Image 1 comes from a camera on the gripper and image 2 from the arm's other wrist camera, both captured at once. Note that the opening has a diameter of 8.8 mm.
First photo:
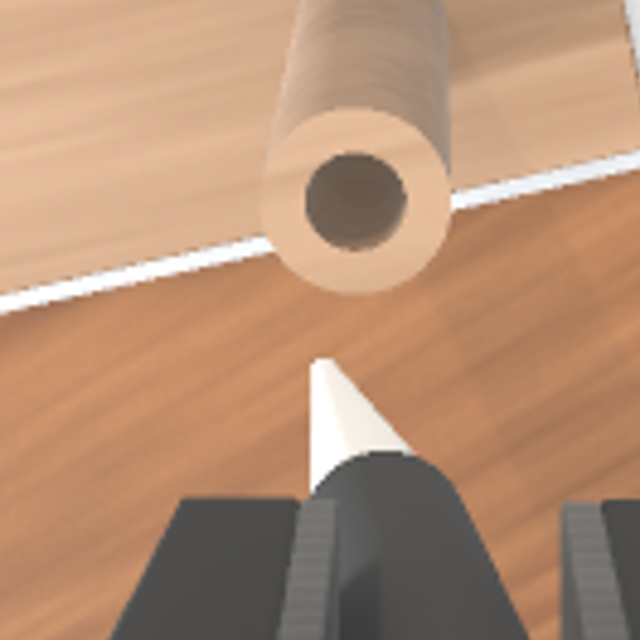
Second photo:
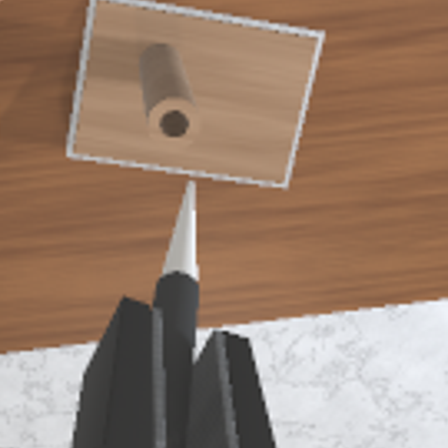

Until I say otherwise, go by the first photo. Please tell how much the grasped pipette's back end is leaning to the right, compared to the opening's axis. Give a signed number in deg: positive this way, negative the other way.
5
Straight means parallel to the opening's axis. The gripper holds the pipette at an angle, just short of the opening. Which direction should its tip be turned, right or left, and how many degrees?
Right, 5 degrees
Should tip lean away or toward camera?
toward
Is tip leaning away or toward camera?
away
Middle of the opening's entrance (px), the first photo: [355, 202]
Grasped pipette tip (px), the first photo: [324, 368]
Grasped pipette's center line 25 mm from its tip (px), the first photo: [352, 445]
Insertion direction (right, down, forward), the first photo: [0.01, -0.34, 0.94]
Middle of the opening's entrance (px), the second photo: [174, 124]
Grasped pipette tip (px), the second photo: [191, 183]
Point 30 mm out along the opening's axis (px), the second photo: [182, 160]
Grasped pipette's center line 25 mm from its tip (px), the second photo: [184, 234]
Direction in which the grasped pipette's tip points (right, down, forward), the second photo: [0.03, -0.41, 0.91]
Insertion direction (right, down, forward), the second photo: [-0.12, -0.33, 0.94]
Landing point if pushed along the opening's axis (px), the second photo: [177, 126]
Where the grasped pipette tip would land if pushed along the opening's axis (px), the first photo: [342, 198]
